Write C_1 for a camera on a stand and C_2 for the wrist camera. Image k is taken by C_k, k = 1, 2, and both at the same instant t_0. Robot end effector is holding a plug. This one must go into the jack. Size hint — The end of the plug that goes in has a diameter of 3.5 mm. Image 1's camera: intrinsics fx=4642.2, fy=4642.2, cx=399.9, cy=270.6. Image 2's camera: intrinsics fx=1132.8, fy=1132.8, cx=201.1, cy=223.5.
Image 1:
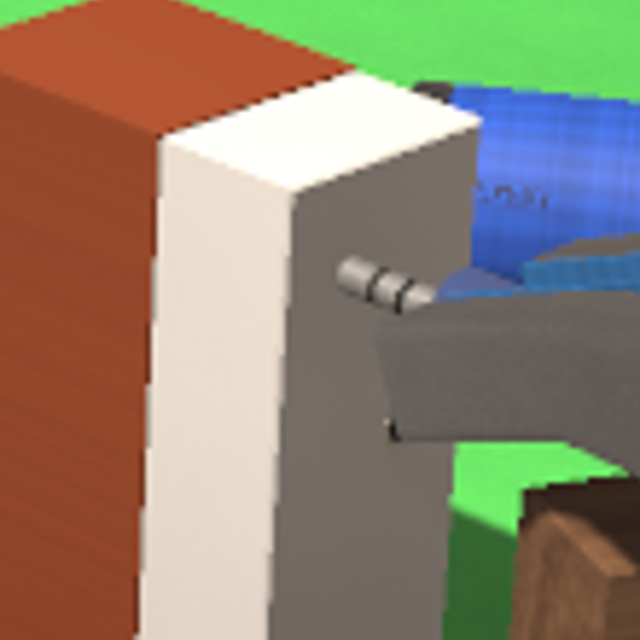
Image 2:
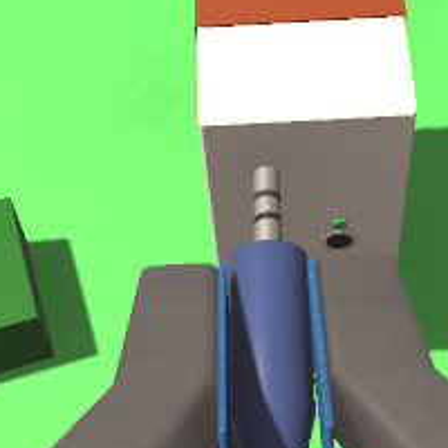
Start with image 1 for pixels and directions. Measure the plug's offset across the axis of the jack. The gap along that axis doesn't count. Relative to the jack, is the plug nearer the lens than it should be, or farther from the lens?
Nearer
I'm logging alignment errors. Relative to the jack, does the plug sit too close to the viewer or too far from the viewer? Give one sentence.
It sits too close to the viewer.
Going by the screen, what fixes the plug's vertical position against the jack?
Bring it lower
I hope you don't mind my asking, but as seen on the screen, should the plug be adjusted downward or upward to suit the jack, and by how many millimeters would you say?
Downward, 11.0 mm
